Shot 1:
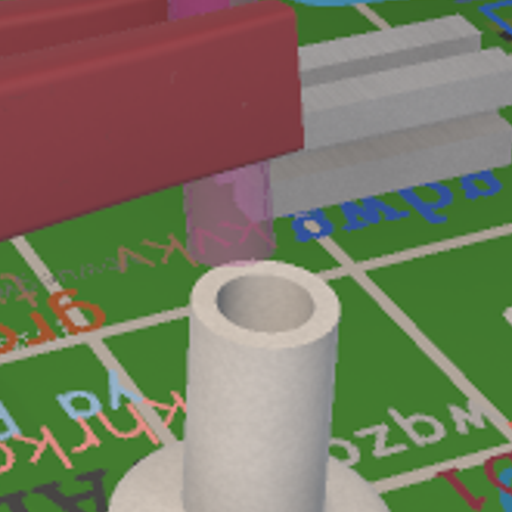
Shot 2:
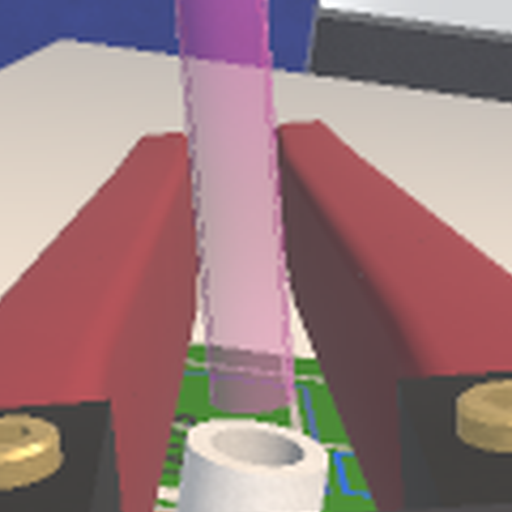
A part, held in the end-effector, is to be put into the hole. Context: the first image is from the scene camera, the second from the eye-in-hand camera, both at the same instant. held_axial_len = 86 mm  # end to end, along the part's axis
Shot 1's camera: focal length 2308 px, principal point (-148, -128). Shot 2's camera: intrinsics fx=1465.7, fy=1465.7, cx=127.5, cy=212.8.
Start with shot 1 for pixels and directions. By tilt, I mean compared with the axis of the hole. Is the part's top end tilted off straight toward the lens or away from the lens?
Away from the lens, 11 degrees.

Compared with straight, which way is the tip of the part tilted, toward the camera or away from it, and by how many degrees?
Toward the camera, 11°

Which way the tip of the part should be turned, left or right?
It should be turned to the left.

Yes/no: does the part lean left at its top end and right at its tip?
yes

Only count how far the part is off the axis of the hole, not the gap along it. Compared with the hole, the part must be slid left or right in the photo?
Right

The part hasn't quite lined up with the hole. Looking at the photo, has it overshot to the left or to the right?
It has overshot to the left.
